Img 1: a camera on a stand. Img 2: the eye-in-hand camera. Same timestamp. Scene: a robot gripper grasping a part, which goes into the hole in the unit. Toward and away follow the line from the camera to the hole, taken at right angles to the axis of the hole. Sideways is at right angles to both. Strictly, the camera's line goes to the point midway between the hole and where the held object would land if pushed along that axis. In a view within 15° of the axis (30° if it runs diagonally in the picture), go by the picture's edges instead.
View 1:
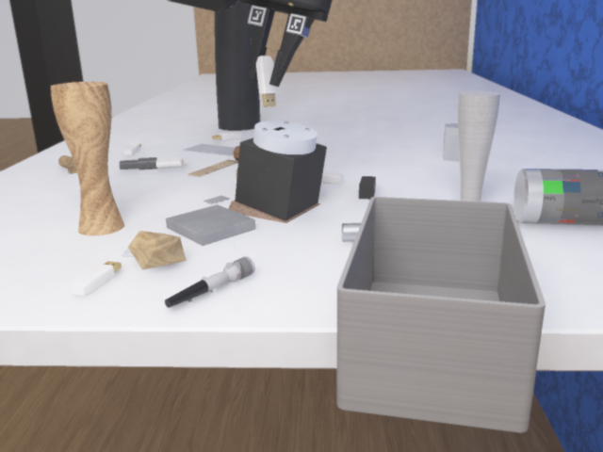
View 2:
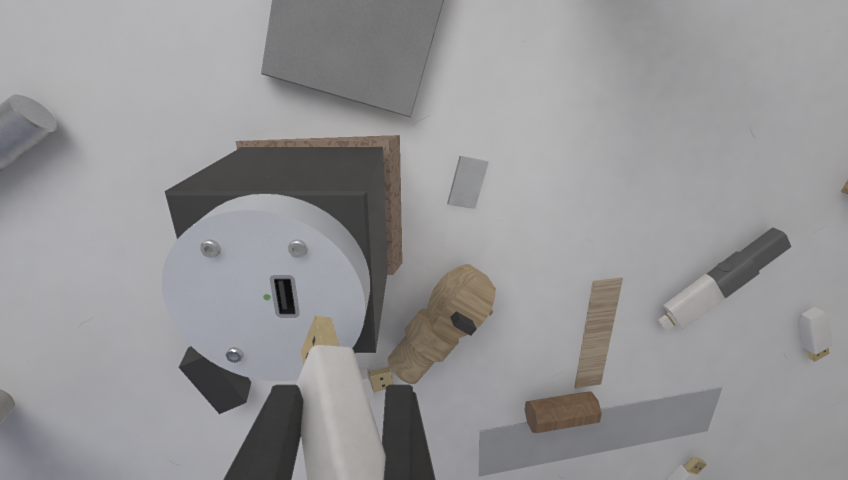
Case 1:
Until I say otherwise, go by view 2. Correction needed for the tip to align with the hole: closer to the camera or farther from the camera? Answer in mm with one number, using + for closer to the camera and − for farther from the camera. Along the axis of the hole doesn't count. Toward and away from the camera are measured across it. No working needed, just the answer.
-6
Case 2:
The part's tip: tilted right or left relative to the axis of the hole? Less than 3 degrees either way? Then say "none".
Left
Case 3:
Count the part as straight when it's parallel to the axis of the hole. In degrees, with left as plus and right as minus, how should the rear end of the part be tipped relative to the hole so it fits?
+21°
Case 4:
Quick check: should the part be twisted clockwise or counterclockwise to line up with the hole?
counterclockwise
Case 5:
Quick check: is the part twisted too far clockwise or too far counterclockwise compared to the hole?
clockwise
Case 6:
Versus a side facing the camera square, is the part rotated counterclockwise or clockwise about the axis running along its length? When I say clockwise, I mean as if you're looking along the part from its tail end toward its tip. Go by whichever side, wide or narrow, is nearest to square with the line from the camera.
Clockwise
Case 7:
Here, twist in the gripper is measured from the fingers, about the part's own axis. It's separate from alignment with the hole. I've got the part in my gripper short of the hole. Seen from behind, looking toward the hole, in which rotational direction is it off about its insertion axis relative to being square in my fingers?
Clockwise
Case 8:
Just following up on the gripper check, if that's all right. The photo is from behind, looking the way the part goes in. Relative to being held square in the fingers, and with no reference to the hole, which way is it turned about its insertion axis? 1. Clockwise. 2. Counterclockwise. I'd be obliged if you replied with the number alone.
1
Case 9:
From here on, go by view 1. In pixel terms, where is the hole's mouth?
(279, 128)
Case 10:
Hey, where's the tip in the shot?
(269, 106)
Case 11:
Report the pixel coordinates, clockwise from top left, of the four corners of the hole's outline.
(273, 129), (280, 127), (285, 128), (277, 130)
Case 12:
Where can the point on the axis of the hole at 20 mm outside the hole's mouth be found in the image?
(281, 108)
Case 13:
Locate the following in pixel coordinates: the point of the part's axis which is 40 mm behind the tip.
(265, 63)
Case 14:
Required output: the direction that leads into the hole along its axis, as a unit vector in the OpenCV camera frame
[-0.13, 0.89, 0.43]
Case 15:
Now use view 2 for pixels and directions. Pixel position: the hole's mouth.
(285, 296)
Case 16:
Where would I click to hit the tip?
(316, 334)
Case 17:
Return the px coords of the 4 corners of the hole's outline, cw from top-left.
(273, 278), (290, 278), (296, 314), (279, 314)
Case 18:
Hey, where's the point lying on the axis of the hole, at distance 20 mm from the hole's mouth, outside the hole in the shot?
(262, 339)
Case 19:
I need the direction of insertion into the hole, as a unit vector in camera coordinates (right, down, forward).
[0.00, -0.42, 0.91]
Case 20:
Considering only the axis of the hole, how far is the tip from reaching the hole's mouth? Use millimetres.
18 mm
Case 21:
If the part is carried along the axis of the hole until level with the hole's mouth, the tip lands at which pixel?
(329, 296)
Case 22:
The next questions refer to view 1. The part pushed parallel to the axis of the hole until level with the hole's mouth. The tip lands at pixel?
(267, 125)
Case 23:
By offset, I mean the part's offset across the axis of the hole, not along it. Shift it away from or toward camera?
Toward
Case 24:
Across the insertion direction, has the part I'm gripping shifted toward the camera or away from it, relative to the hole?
It has shifted away from the camera.
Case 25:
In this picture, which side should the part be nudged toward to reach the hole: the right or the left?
It should be nudged toward the right.
